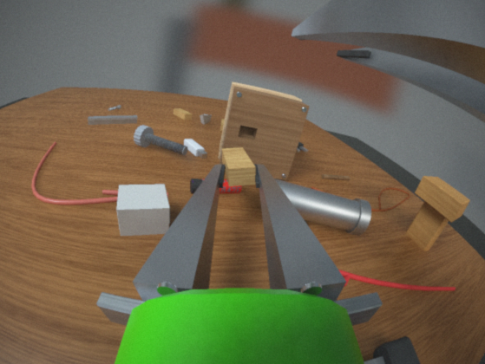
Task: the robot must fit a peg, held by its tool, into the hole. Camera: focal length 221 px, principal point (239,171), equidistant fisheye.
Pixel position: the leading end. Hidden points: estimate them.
(232,154)

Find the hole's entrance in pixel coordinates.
(247,132)

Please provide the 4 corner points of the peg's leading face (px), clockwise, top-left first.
(221,148), (242,147), (242,161), (222,162)

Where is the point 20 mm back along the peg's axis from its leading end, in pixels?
(235,162)

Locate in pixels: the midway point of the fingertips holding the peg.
(239,166)

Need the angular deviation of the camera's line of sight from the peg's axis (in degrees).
19

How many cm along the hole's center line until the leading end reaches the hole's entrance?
Unclear from this far: probably 3.80 to 6.40 cm. A closer look would help.

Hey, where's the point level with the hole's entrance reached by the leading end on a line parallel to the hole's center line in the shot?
(231,134)

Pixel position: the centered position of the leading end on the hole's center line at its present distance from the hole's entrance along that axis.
(253,152)

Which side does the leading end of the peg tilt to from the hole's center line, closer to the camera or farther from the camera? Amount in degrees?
4° farther

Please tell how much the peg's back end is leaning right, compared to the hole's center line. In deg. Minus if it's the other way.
7

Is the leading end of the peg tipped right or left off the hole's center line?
left

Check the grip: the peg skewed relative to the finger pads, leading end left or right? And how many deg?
9° left
